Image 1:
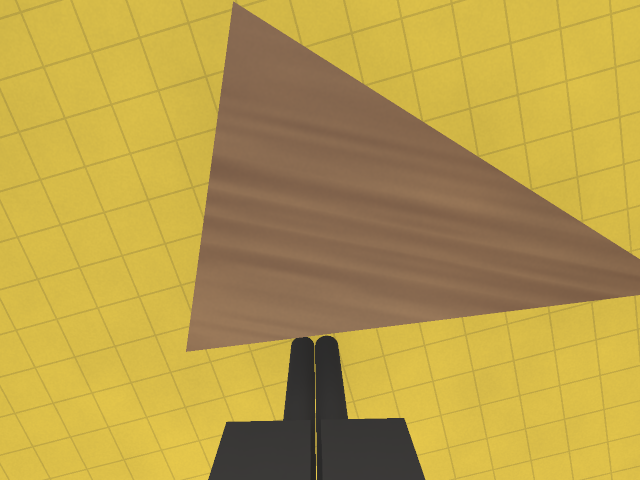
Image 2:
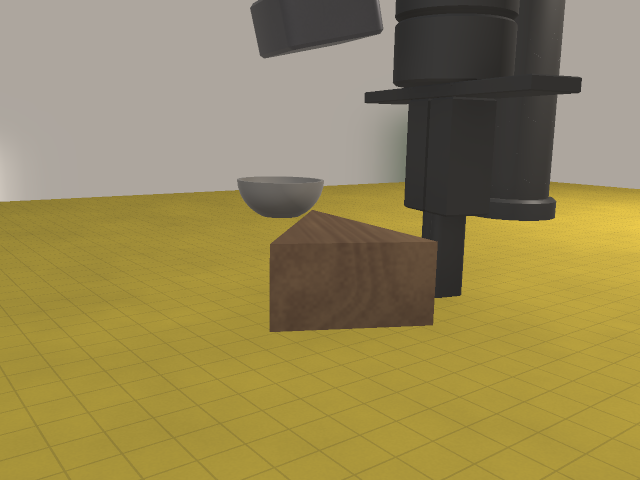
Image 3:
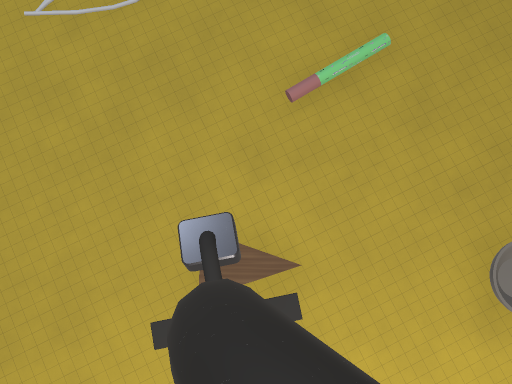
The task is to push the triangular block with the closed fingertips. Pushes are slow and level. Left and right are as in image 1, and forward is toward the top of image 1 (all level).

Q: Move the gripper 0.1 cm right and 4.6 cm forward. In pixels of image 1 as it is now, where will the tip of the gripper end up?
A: (318, 220)

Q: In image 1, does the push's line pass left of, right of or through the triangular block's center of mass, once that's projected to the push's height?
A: Left of it

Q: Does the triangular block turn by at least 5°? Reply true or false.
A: true

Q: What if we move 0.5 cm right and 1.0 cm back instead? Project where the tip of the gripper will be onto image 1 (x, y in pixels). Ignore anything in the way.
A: (330, 388)

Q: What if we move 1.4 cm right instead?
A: (356, 360)
